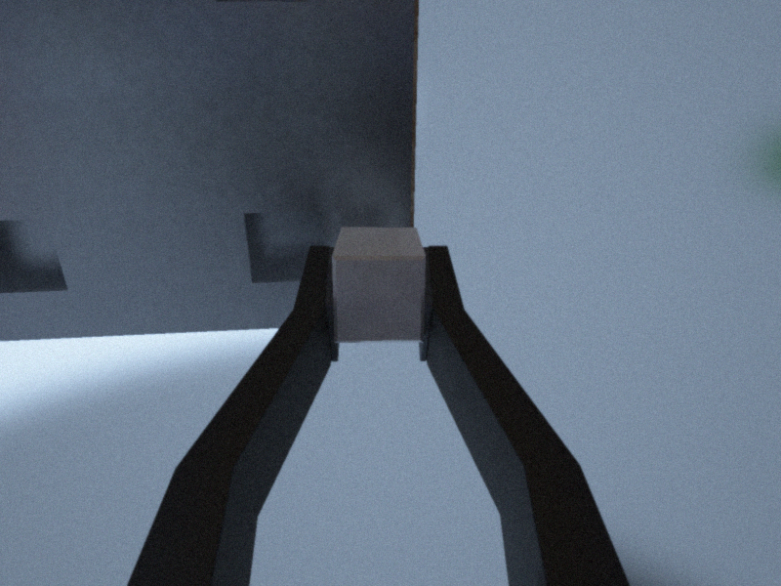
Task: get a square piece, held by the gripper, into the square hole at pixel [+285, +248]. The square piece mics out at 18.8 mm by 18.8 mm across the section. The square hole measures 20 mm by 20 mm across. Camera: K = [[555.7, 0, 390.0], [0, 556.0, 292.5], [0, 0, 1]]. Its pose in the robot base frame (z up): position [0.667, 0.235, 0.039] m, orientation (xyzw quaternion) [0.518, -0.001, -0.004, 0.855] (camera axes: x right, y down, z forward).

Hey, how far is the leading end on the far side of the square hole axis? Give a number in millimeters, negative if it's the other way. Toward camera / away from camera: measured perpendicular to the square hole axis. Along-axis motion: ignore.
0
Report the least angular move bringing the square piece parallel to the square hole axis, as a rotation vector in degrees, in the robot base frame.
[10, -1, -4]
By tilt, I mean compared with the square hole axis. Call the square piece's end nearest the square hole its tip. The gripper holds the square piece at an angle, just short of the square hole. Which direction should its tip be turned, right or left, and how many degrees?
Left, 4.6 degrees
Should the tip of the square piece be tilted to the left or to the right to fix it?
The tip should be tilted to the left.
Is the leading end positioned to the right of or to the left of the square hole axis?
right
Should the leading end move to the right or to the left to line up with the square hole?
left
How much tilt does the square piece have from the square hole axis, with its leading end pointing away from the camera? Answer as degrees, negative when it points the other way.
9.6
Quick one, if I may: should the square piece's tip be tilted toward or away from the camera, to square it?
Toward
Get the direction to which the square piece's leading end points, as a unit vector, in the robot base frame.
[-0.03, -0.98, 0.17]
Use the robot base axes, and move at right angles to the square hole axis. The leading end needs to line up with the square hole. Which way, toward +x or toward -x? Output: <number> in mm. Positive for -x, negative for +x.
24
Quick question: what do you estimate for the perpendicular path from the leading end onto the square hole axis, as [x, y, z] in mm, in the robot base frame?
[-24.1, 2.4, -1.5]
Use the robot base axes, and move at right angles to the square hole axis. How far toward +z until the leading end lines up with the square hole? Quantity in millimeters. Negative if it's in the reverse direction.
-1
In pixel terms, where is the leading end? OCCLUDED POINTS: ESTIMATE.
(378, 262)
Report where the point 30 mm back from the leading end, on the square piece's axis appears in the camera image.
(378, 299)
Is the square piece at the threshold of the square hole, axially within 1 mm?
no
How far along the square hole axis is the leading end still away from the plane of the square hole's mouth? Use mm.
8 mm
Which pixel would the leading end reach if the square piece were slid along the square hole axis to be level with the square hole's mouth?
(376, 249)
